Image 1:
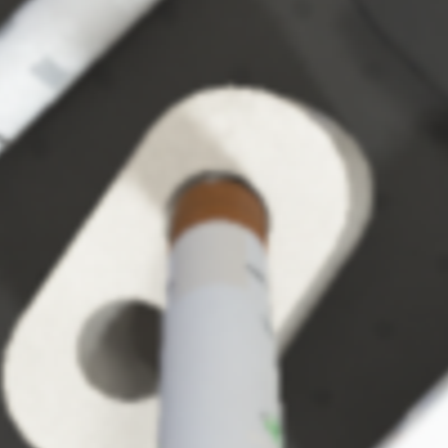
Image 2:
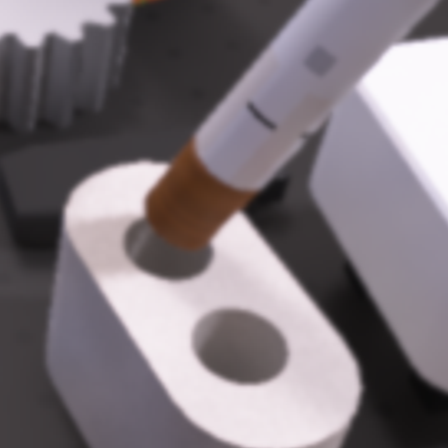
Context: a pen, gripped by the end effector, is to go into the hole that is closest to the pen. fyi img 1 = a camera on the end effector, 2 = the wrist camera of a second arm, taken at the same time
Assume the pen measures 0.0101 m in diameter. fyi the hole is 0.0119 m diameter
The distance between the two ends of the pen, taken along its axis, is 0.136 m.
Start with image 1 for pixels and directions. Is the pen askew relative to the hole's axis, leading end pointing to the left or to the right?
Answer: Left

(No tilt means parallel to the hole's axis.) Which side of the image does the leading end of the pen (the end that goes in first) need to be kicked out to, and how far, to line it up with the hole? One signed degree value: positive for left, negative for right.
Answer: -9°

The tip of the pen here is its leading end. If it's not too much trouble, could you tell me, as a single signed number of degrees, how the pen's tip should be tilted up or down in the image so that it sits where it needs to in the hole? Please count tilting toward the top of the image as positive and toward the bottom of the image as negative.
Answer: -20°

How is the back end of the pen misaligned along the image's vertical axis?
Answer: Tilted down
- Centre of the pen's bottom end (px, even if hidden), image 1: [218, 220]
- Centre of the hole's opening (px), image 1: [216, 222]
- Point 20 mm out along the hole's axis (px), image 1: [181, 227]
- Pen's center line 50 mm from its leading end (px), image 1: [219, 429]
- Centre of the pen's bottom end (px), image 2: [173, 222]
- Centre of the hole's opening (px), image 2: [168, 246]
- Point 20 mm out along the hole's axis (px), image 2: [194, 135]
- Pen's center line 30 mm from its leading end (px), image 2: [311, 67]
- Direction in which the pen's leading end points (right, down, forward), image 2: [-0.37, 0.62, 0.69]
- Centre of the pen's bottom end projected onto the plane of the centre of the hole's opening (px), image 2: [168, 241]
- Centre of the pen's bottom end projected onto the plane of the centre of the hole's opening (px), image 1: [224, 219]
